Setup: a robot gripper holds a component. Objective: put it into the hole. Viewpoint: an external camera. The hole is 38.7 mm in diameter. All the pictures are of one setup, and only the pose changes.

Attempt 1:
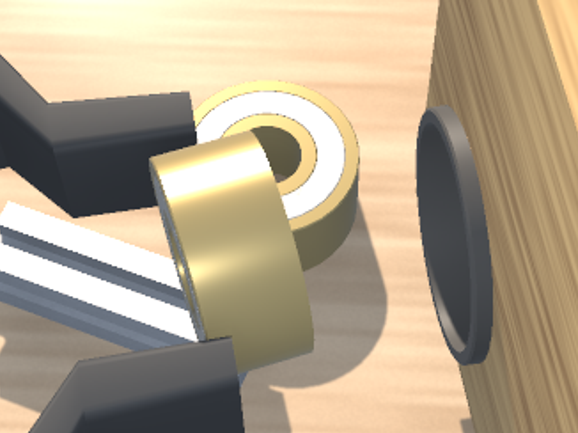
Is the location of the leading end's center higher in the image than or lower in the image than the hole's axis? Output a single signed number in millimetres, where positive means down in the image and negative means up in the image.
-3
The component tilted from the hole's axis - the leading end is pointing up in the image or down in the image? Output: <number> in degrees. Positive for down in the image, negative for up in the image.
-7
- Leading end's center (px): [279, 243]
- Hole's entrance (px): [443, 238]
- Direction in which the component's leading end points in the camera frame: [0.95, -0.29, 0.10]
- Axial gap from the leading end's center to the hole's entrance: 27 mm

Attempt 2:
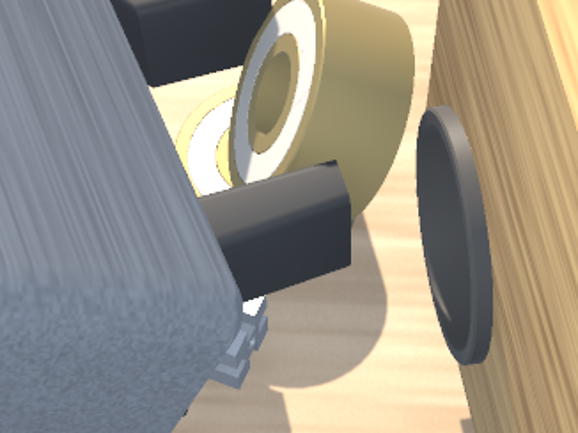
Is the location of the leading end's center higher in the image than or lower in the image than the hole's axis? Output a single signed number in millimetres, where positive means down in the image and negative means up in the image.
-22
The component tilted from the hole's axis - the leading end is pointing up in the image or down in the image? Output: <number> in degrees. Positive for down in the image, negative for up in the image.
21
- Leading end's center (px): [358, 119]
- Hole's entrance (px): [443, 238]
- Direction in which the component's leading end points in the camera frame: [0.89, 0.16, 0.42]
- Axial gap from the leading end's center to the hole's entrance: 9 mm

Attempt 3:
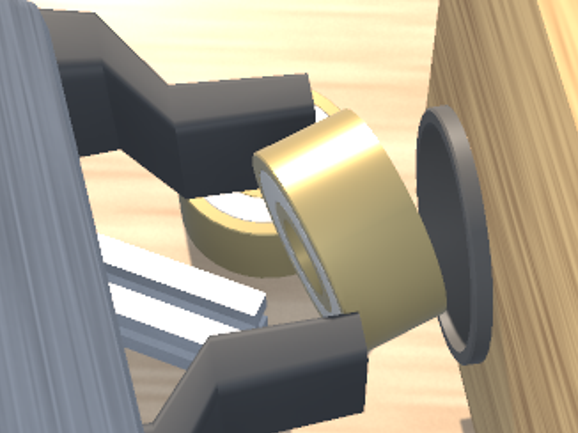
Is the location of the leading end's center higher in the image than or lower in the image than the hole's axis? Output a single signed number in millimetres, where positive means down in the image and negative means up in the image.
-6
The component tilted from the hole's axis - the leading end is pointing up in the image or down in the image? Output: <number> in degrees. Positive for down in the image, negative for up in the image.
-18
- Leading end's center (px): [392, 213]
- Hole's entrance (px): [443, 238]
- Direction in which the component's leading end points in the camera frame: [0.89, -0.45, 0.06]
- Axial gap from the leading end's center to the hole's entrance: 8 mm

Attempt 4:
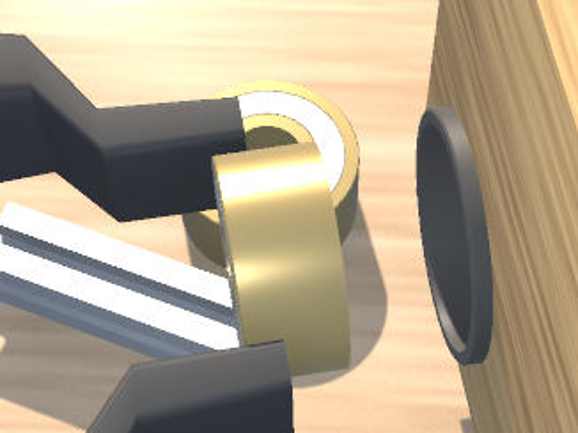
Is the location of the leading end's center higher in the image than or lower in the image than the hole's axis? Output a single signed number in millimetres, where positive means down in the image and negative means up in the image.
0
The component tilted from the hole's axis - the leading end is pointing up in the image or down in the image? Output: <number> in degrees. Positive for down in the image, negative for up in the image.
0
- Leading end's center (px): [329, 256]
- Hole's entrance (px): [443, 238]
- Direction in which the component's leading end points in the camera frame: [0.99, -0.16, 0.06]
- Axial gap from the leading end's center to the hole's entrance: 19 mm

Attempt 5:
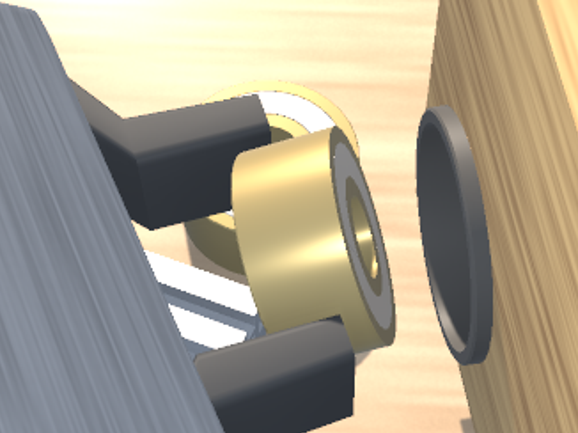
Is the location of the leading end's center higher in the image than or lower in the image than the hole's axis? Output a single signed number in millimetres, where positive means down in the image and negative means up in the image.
-2
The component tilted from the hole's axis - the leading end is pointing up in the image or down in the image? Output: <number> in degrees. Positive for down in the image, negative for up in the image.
-6
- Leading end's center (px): [364, 236]
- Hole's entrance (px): [443, 238]
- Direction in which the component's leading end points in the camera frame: [0.94, -0.22, -0.25]
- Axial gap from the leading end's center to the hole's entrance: 13 mm

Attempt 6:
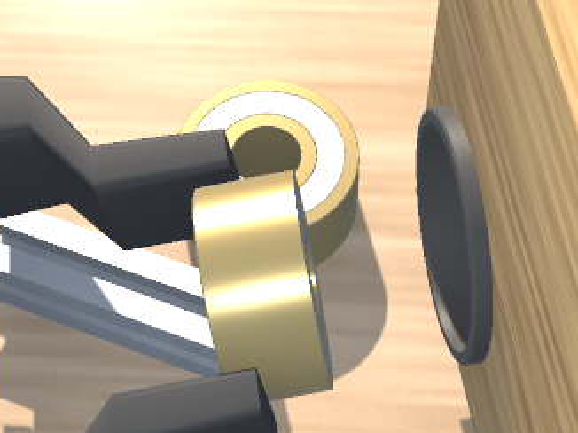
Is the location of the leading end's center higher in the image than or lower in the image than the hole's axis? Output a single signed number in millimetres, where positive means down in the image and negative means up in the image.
4
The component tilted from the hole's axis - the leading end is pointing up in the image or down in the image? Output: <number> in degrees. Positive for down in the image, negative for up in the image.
-2
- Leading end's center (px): [313, 280]
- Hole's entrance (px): [443, 238]
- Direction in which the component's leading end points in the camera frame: [0.98, -0.17, -0.07]
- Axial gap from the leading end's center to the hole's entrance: 22 mm

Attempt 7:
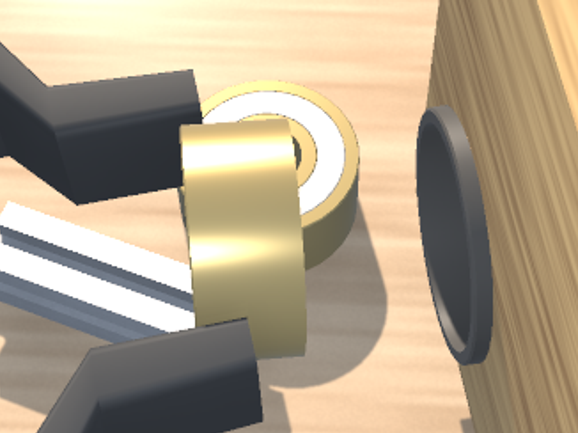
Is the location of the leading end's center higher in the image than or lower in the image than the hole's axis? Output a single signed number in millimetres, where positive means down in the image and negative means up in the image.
-4
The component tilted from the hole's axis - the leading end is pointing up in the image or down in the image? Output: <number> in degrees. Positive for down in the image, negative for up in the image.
4
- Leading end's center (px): [294, 238]
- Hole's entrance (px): [443, 238]
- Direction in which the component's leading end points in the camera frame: [1.00, -0.08, 0.05]
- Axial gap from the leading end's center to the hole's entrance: 25 mm

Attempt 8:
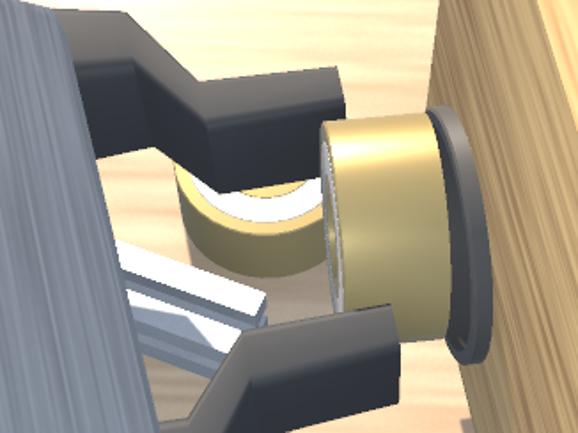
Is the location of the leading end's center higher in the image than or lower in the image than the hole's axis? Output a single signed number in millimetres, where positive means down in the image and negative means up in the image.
-2
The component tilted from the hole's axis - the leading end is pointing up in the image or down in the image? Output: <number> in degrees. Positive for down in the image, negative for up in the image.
3
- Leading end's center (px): [431, 227]
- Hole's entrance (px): [443, 238]
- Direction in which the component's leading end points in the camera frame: [0.99, -0.10, 0.03]
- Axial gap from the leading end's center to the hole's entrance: 1 mm
